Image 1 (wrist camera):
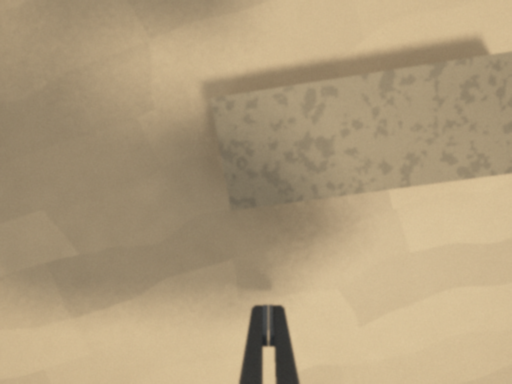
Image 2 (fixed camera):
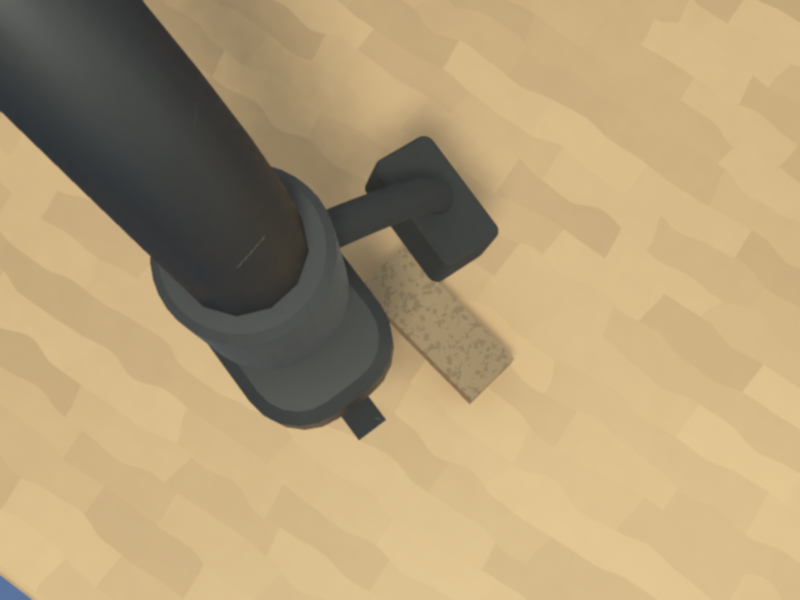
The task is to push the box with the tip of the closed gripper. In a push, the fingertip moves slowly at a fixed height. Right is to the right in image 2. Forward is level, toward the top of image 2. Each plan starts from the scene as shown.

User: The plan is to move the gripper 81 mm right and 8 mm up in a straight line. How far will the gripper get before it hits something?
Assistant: About 51 mm

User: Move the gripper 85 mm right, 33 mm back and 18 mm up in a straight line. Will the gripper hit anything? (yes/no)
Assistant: no

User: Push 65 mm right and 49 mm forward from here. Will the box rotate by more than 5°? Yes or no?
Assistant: Yes

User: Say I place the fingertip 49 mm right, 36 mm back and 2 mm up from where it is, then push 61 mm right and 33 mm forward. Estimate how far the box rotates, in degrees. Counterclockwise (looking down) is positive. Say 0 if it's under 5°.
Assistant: 39

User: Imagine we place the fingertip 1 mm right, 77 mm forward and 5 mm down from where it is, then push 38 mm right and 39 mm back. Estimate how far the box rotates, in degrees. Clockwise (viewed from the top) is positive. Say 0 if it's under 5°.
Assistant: 0

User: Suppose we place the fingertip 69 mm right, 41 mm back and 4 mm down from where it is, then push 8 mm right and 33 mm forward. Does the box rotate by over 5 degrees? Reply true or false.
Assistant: true
